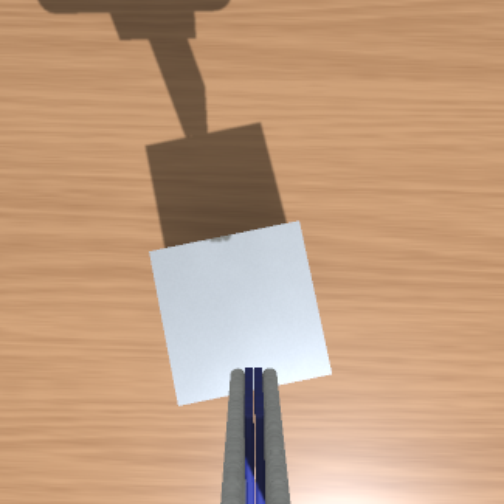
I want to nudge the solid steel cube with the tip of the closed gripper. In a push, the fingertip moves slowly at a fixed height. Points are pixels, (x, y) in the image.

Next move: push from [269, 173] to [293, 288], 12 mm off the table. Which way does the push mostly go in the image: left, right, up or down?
down

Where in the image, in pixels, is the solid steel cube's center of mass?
[241, 302]

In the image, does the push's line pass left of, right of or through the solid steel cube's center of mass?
Right of it

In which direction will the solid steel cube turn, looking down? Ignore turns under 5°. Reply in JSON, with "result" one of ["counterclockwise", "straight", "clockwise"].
{"result": "clockwise"}
